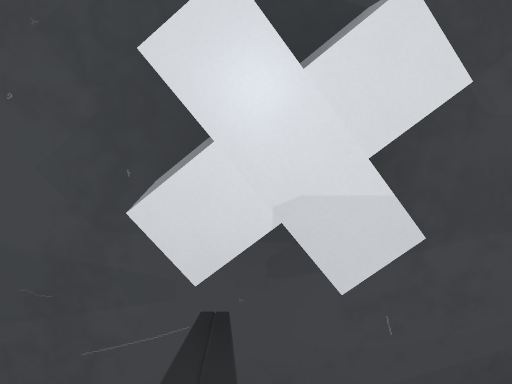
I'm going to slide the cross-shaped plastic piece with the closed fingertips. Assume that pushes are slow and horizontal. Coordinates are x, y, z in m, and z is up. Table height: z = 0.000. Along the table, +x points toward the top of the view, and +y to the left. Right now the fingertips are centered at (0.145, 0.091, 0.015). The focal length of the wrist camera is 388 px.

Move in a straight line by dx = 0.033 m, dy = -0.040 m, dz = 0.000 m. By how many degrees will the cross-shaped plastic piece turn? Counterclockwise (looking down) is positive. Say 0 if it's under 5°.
29
